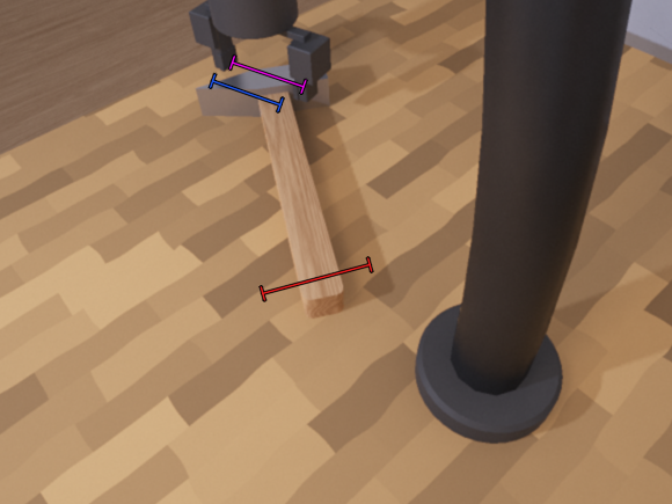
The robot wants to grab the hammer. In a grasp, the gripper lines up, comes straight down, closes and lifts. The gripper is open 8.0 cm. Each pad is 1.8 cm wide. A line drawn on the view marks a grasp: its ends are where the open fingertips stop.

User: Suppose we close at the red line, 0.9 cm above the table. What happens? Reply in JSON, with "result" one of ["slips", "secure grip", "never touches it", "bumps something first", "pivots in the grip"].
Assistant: {"result": "pivots in the grip"}
